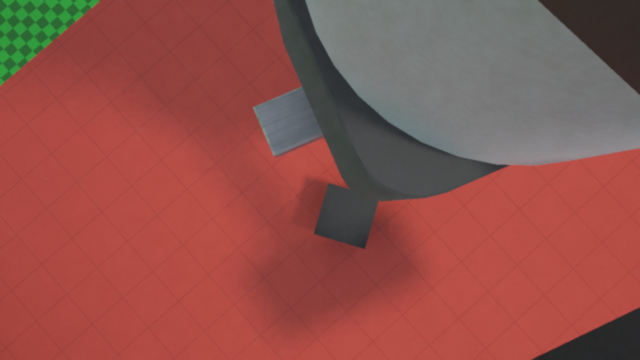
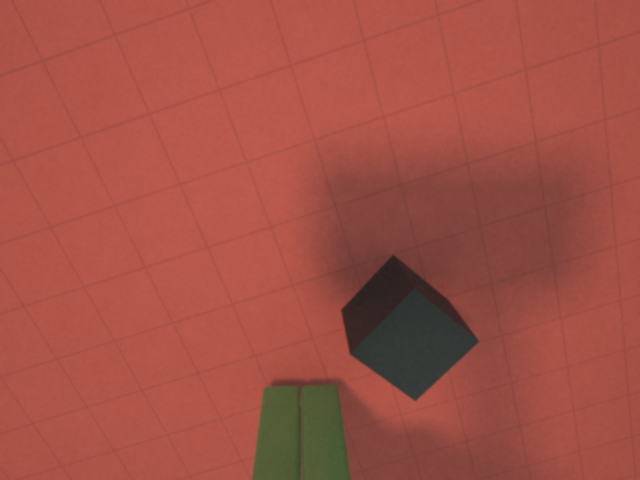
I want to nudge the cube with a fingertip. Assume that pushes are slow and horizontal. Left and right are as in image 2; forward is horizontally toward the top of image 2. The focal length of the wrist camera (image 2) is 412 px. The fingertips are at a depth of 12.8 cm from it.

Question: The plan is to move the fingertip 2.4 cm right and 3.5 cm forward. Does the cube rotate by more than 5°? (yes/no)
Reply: yes
